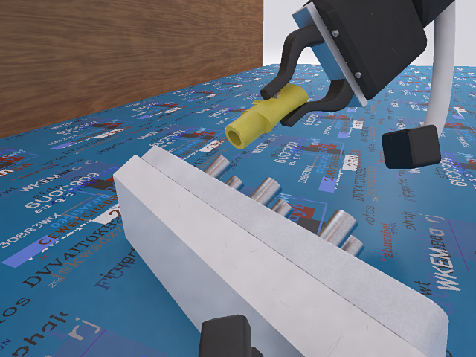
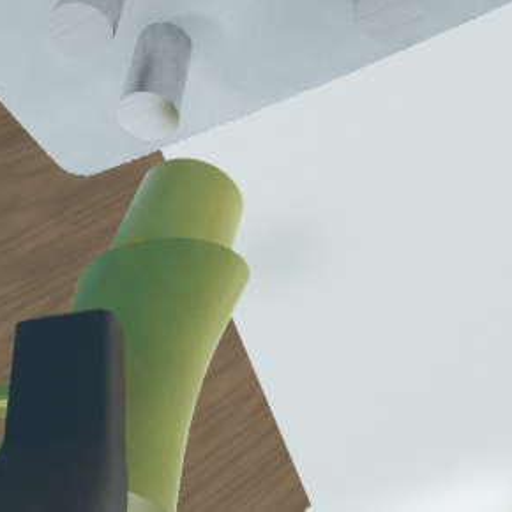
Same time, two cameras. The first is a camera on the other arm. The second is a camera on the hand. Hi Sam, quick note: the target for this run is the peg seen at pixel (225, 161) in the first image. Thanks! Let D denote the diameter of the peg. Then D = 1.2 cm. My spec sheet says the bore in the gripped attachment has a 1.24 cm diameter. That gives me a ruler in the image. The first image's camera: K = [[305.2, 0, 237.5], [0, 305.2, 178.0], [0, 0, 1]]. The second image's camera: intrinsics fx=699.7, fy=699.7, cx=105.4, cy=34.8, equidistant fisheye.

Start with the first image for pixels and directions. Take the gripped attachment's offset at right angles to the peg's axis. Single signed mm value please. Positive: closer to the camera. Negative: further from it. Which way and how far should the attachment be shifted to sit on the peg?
-11
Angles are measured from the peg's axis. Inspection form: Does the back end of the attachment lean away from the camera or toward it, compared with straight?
The back end leans 8.4° away from the camera.
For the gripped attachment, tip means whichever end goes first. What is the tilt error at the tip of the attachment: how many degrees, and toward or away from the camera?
8.4° toward the camera
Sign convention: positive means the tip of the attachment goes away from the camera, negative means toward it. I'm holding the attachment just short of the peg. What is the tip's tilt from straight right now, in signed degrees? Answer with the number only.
-8.4
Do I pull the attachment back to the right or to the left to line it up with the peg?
right
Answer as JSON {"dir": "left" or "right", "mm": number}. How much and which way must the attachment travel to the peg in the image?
{"dir": "right", "mm": 7}
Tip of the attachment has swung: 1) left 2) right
1
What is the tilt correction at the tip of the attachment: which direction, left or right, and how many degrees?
Right, 6.3°
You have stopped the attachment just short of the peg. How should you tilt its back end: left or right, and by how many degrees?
Left, 6.3°
